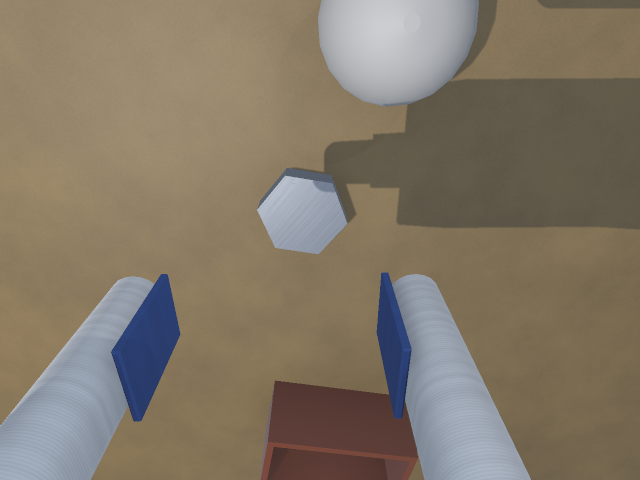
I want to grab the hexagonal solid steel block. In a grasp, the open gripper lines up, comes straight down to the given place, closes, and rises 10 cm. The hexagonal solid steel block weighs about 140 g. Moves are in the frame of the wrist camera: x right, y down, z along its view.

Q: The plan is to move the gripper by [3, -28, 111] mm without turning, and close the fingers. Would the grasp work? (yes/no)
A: yes
